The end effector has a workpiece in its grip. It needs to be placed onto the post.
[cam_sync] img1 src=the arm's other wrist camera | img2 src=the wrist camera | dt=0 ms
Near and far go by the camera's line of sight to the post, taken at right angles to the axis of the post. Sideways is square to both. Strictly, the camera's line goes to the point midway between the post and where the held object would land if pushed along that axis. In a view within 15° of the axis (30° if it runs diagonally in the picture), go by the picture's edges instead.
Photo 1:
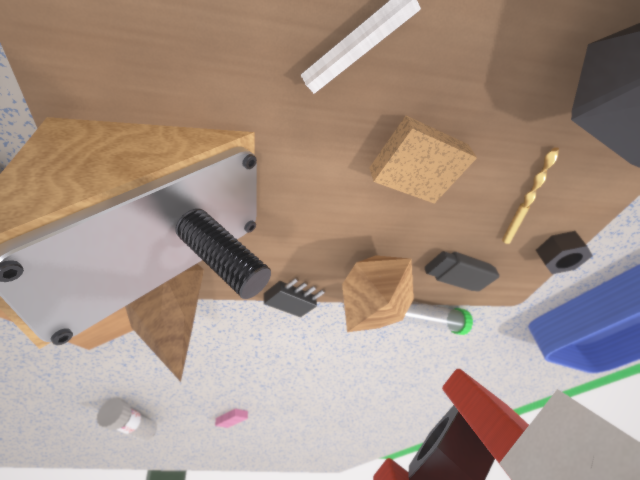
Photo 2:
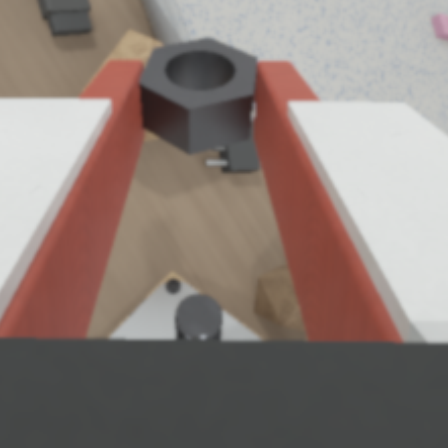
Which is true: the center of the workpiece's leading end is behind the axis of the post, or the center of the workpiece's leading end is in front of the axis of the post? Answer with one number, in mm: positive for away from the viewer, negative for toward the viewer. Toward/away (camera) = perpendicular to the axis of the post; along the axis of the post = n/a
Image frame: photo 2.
6
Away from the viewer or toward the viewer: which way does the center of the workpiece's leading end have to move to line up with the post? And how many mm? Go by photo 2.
toward, 6 mm
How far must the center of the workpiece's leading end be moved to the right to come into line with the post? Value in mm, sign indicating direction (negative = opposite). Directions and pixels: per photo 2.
0
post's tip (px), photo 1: (256, 283)
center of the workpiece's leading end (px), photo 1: (433, 438)
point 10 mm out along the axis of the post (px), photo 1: (274, 300)
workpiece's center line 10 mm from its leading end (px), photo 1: (461, 463)
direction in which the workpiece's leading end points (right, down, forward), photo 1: [-0.73, -0.56, 0.39]
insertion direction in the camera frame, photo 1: [-0.73, -0.56, 0.39]
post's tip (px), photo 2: (198, 314)
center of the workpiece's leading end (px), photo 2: (199, 114)
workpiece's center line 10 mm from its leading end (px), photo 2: (200, 81)
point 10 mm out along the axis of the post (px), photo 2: (199, 296)
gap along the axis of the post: 78 mm
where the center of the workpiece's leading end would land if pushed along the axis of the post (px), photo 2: (197, 296)
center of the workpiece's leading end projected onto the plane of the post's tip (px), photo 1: (265, 284)
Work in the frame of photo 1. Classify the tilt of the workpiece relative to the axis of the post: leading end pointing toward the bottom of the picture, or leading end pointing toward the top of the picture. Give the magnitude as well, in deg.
0°
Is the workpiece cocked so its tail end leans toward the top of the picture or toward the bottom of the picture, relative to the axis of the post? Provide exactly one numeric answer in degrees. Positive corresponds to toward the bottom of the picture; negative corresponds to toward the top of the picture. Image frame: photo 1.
0
